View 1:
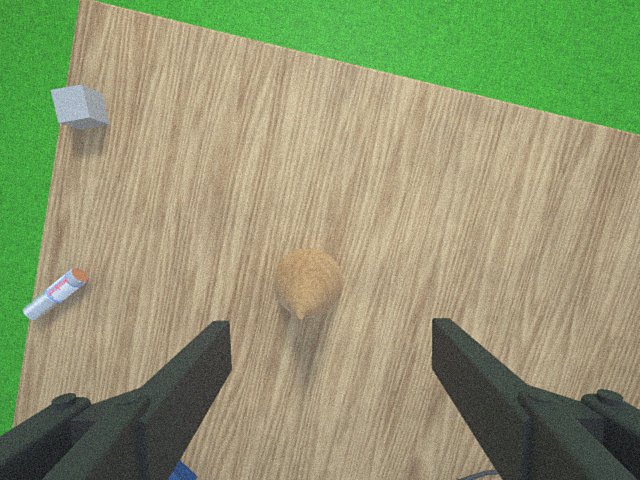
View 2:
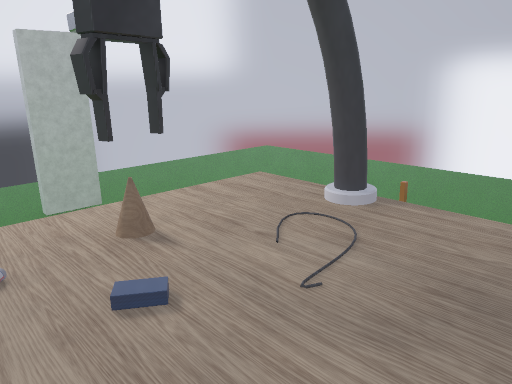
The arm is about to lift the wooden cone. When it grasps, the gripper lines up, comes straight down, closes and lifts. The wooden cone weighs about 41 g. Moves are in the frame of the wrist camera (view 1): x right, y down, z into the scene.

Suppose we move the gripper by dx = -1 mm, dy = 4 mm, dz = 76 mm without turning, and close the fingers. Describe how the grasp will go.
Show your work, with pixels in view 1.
Open fingertips: (259, 316) and (390, 314)
Their height above the table: 58 mm
Way in: clear.
The fingers overlap it by 21 mm from their tips.
Width at the pads: 17 mm
Once gripped, the pads press on it about 20° from head-on.
Weight: about 41 g
Center of mass: (306, 289), 2 mm horizontally from the middle of where it's gripped
The pads can hold that.
Answer: It's held firmly, and lifts cleanly.

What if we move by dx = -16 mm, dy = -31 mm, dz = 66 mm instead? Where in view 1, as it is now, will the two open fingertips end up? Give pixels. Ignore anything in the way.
(232, 260) and (368, 258)

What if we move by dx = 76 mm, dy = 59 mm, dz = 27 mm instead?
(401, 452) and (572, 452)
